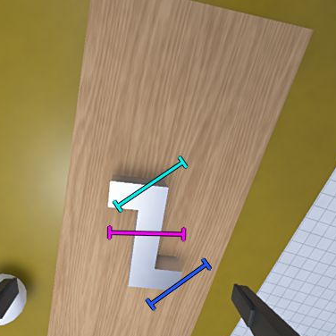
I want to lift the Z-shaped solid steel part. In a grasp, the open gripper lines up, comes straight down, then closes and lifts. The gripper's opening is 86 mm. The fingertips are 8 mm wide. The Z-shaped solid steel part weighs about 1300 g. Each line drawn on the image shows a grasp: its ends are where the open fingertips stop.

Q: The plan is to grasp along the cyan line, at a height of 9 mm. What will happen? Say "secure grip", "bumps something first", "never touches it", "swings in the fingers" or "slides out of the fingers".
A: swings in the fingers
